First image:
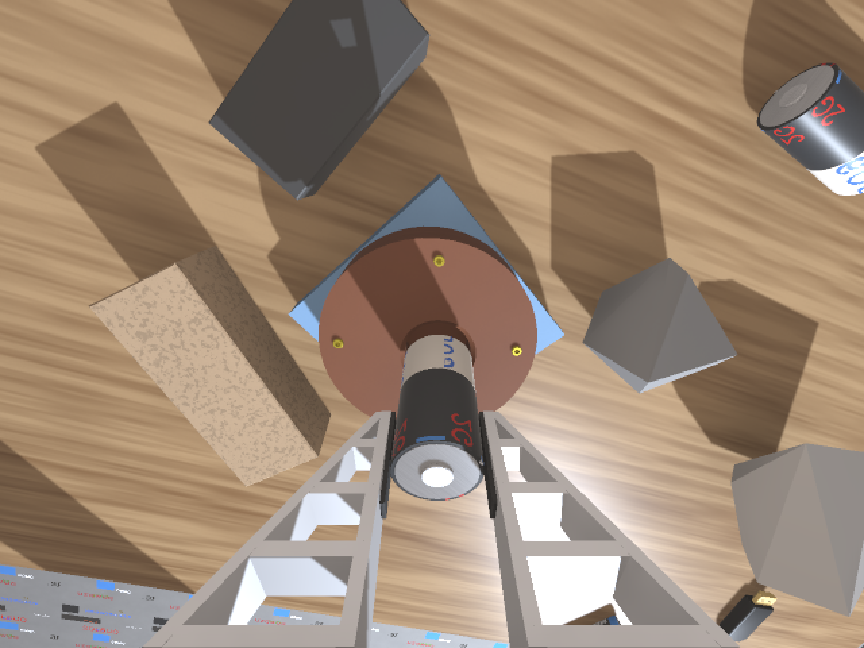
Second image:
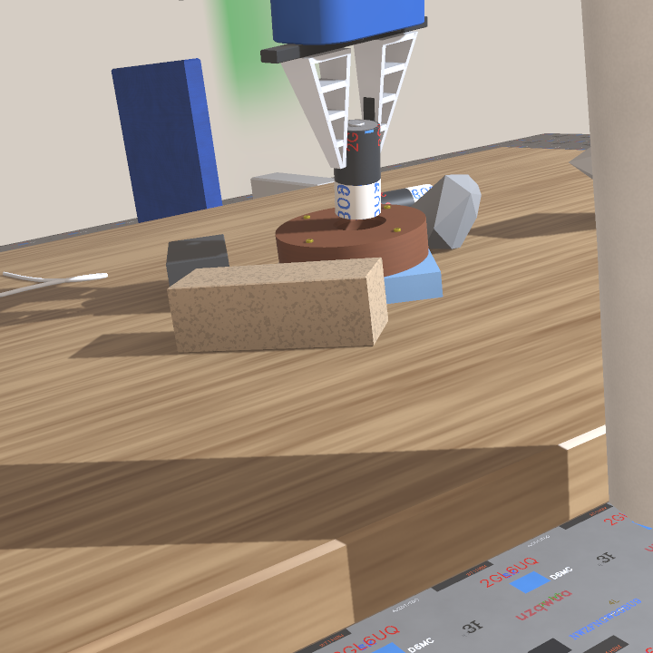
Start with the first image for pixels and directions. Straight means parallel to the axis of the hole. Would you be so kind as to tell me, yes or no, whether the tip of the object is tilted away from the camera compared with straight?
No
